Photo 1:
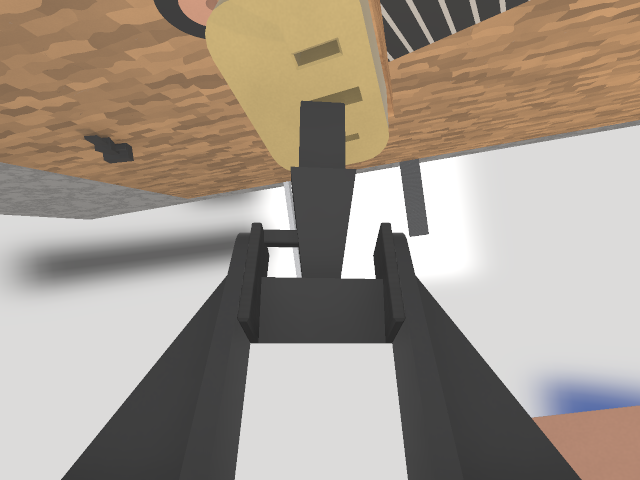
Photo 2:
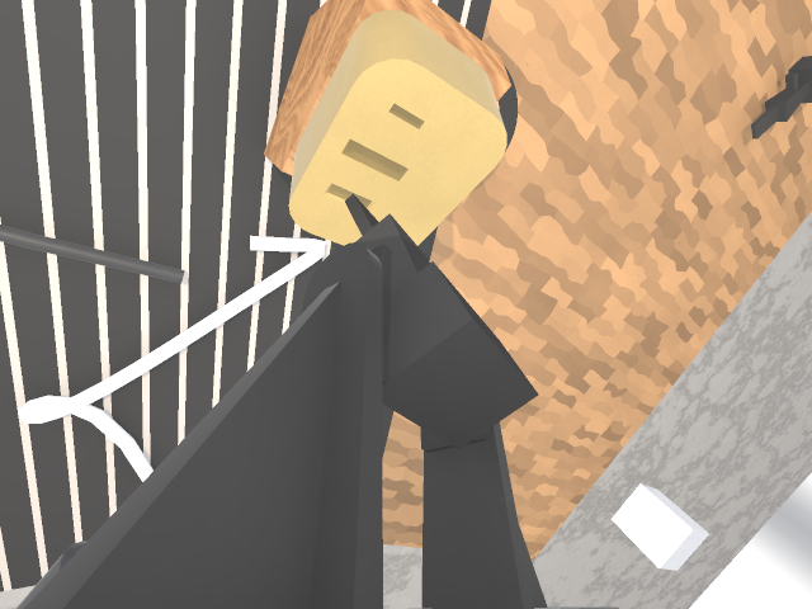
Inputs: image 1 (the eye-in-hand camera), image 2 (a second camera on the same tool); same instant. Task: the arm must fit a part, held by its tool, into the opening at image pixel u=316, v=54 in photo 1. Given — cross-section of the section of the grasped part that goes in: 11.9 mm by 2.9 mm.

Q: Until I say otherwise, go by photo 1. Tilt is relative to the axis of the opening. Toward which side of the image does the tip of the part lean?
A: Left
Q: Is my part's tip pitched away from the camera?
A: No.
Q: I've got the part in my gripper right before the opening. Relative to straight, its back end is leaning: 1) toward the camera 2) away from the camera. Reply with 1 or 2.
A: 2
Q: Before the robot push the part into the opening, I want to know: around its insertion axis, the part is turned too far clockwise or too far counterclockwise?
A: Too far clockwise
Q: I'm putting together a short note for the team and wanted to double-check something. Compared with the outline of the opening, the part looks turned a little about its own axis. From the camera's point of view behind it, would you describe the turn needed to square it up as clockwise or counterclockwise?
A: Counterclockwise
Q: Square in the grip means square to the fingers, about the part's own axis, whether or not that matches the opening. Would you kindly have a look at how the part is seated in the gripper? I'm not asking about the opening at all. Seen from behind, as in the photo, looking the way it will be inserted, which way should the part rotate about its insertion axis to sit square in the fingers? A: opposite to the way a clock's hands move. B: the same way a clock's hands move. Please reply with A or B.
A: A
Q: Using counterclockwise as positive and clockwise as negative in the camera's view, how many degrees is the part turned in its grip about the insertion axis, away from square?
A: -4°
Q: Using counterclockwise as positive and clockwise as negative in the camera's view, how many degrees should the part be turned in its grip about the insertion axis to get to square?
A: +4°
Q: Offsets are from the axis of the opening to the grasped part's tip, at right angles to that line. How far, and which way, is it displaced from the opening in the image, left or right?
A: 3.5 mm right
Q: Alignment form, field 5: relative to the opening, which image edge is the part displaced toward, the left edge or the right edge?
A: Right edge
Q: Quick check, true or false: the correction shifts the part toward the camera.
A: True
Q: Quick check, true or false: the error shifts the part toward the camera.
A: False
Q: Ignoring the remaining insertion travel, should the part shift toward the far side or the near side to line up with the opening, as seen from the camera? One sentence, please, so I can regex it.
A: It should shift toward the near side.
